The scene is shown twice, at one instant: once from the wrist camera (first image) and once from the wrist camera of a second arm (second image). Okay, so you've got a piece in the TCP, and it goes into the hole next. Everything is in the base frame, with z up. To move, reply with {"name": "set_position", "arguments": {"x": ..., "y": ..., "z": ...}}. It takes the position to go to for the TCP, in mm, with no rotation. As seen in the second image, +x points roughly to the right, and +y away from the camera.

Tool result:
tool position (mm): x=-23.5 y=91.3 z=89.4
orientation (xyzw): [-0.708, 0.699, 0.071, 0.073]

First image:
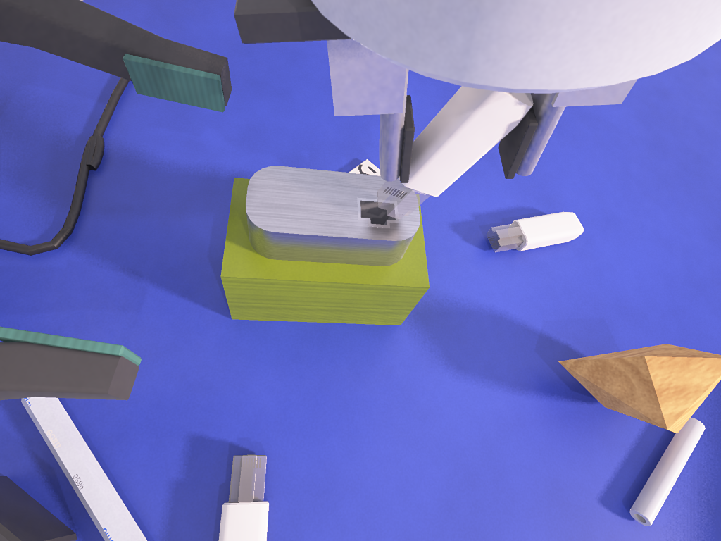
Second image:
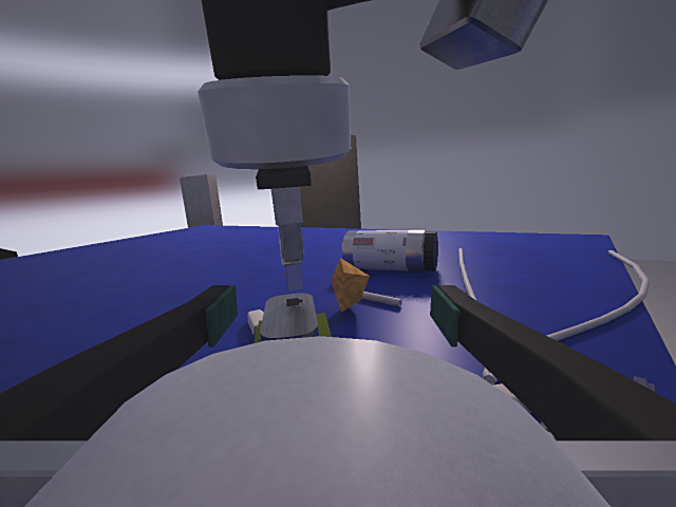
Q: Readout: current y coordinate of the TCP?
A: 91.3
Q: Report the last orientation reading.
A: [-0.708, 0.699, 0.071, 0.073]
